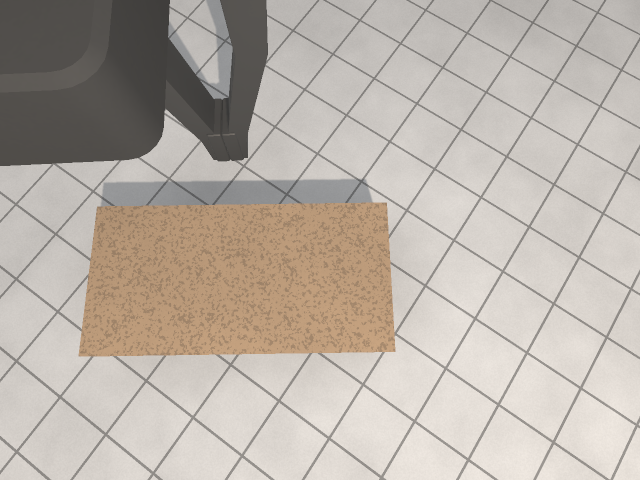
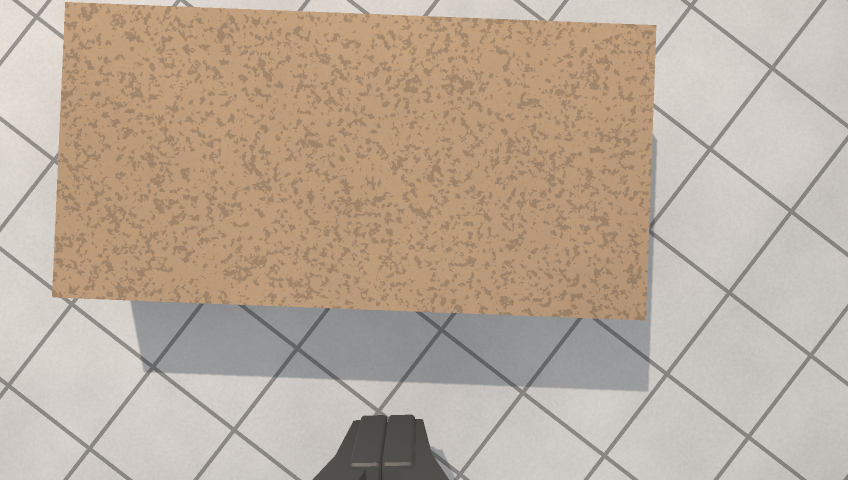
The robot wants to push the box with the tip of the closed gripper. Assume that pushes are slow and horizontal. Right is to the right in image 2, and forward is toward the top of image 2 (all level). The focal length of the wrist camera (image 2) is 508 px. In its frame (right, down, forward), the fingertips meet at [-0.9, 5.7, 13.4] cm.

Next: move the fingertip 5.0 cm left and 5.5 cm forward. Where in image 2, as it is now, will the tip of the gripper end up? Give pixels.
[199, 247]

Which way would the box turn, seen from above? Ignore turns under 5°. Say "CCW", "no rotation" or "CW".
CW

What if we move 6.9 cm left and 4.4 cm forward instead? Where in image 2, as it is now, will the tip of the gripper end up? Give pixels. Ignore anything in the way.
[129, 288]

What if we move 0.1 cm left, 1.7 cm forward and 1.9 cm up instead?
[378, 413]
